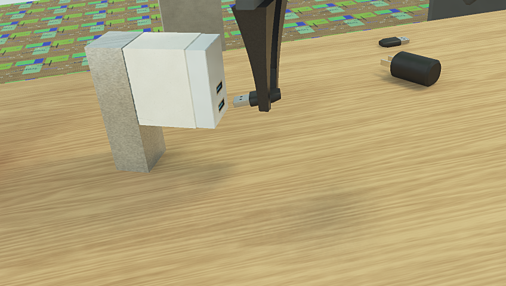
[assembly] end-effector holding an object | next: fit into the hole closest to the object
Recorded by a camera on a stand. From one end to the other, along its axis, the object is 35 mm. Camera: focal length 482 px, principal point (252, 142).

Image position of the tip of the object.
(234, 102)
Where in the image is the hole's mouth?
(221, 105)
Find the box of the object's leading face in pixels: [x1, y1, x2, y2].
[232, 96, 235, 108]
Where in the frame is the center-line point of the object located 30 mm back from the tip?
(274, 94)
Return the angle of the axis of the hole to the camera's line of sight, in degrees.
72°
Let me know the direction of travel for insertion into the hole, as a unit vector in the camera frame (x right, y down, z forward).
[-0.97, -0.07, 0.25]
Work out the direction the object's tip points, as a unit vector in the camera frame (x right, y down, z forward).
[-0.98, 0.17, 0.13]
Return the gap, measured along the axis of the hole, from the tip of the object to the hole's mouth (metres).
0.0092 m
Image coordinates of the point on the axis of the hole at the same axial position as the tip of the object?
(233, 105)
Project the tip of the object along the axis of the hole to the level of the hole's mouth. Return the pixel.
(222, 101)
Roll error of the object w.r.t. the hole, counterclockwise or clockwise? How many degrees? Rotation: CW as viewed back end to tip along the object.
Can't tell exactly from this view: somewhere between 27° clockwise and 2° counterclockwise. I'd look again from closer, or from another side.
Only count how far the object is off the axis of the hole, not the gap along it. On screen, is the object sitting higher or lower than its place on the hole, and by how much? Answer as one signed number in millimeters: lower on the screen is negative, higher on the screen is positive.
+2.4 mm
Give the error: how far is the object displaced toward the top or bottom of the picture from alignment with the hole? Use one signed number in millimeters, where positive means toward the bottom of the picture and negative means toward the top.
-2.4 mm
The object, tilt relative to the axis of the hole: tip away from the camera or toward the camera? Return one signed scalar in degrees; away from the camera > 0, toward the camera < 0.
-8
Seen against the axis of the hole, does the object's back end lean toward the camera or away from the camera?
away
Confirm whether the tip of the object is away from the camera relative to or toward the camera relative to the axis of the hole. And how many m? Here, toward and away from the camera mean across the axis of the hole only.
Can't tell exactly from this view: somewhere between 0.0020 m toward and 0.0090 m away. I'd look again from closer, or from another side.
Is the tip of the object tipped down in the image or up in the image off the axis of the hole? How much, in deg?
down, 13°
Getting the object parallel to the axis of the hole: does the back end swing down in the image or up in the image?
down
